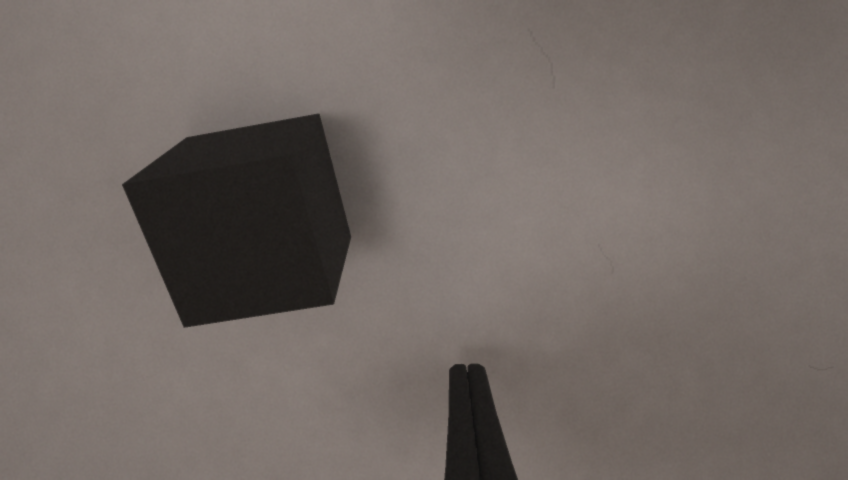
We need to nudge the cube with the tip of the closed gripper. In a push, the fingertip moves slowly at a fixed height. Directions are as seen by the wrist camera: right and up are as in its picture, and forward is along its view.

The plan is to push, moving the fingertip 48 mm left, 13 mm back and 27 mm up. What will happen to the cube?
It slides, and turns clockwise by about 25° (seen from above).

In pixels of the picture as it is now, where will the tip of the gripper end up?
(226, 249)
